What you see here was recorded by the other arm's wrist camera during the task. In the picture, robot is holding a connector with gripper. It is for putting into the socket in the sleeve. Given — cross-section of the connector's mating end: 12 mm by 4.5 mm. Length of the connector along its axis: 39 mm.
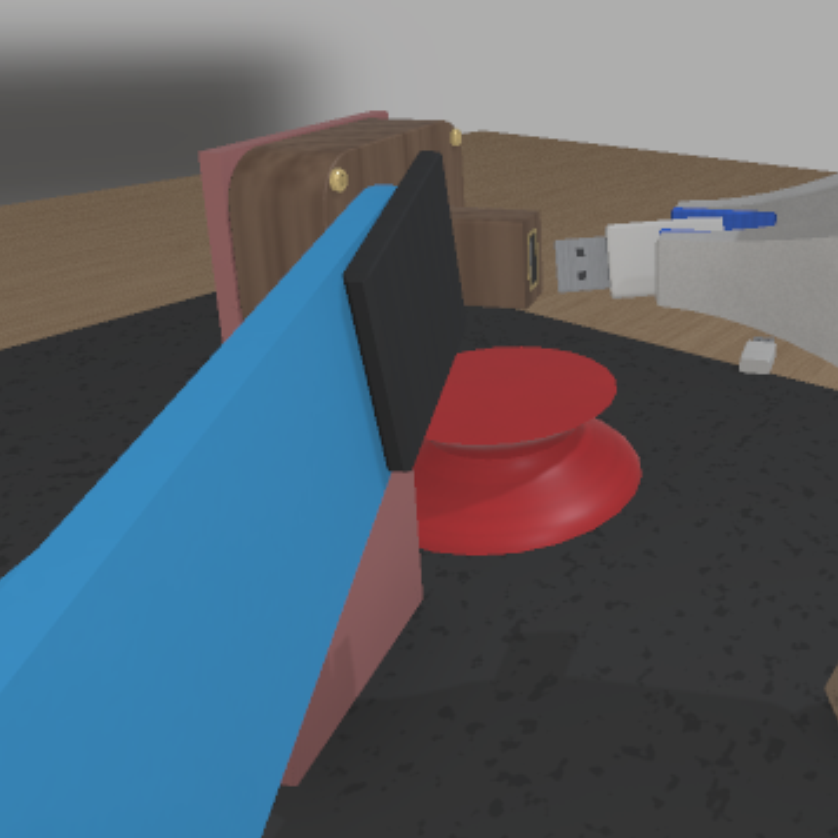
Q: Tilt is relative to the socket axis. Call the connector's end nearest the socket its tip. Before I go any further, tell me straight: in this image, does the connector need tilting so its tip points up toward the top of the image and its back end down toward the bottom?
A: Yes
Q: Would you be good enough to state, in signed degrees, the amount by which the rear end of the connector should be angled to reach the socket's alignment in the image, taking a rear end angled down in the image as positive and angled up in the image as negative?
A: +8.3°
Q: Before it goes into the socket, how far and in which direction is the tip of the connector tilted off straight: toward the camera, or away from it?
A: 14.6° toward the camera
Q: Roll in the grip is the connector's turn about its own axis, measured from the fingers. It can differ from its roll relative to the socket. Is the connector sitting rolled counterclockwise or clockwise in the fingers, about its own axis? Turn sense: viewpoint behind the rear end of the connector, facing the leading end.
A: Clockwise
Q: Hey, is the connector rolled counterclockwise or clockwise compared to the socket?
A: Clockwise
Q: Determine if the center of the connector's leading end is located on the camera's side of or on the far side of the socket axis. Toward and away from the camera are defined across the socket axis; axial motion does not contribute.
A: Camera's side
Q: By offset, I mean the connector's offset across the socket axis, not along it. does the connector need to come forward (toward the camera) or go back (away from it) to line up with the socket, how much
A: back, 4 mm
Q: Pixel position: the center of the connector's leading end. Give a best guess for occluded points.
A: x=556, y=266
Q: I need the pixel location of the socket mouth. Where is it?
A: x=533, y=259
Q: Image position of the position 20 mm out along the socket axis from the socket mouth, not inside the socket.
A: x=615, y=264
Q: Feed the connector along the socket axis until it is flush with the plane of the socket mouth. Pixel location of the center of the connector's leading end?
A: x=527, y=265
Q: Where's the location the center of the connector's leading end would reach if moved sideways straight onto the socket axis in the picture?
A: x=561, y=260
